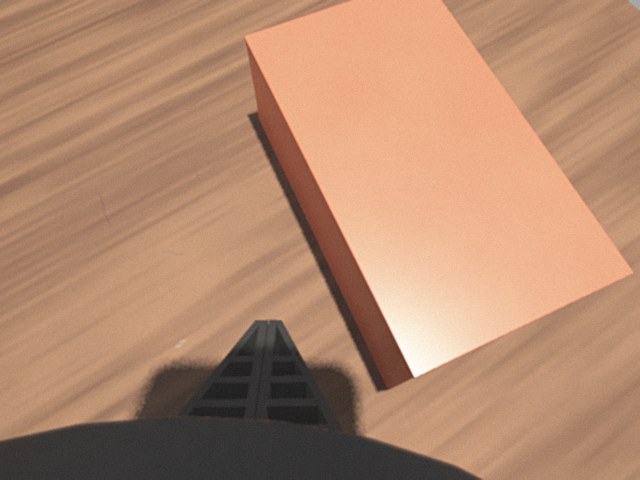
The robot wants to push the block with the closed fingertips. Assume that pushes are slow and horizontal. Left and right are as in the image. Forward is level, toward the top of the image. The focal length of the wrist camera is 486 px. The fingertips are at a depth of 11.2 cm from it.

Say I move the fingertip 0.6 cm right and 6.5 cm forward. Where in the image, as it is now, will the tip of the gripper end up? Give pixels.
[300, 101]

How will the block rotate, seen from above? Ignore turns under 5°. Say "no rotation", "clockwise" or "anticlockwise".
clockwise

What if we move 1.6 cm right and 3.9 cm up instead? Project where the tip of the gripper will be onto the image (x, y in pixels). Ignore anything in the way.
[348, 288]

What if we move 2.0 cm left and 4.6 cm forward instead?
[198, 159]

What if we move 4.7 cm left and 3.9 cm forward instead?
[90, 181]
